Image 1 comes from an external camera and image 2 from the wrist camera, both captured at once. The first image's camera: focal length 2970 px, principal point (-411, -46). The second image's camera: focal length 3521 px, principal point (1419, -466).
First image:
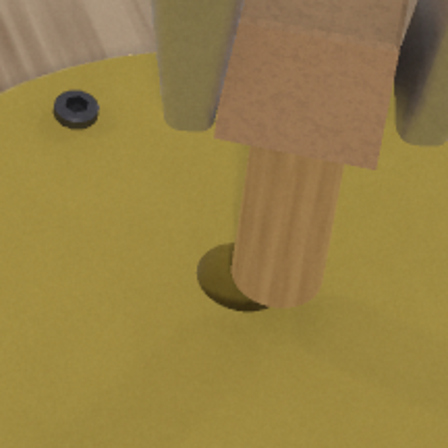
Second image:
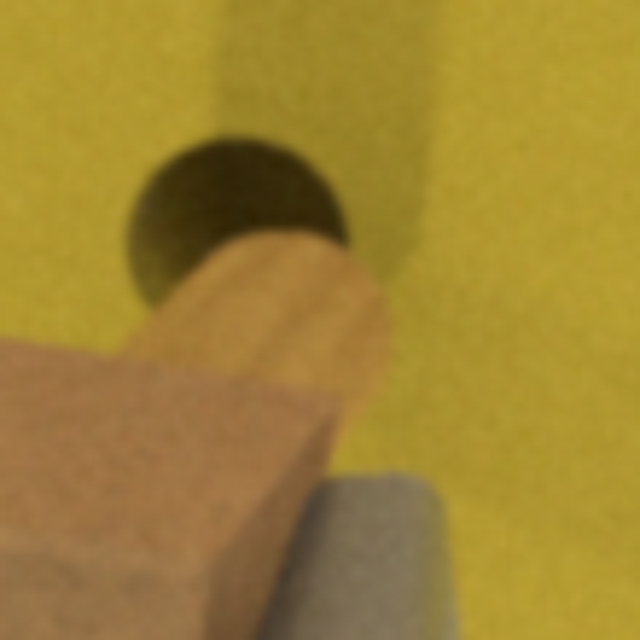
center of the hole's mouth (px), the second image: (237, 244)
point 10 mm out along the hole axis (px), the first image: (254, 212)
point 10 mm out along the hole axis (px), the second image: (171, 314)
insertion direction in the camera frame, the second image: [-0.07, -0.08, 0.99]
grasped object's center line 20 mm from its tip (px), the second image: (136, 509)

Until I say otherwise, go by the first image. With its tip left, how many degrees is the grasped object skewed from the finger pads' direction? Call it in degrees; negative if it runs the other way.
-1
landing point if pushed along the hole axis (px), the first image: (271, 300)
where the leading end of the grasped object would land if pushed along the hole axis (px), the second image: (307, 308)
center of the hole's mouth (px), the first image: (242, 276)
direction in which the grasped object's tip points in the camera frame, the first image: [0.05, 0.73, 0.68]
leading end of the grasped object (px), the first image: (277, 273)
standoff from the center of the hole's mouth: 4.2 mm
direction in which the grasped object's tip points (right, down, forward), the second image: [-0.06, -0.08, 1.00]
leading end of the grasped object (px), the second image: (283, 338)

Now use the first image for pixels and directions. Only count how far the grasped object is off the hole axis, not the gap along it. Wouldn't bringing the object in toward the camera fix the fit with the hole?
No

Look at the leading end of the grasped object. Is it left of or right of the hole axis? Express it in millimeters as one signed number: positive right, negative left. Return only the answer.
3.3

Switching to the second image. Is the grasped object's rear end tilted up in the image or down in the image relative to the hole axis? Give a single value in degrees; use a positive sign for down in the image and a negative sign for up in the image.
0
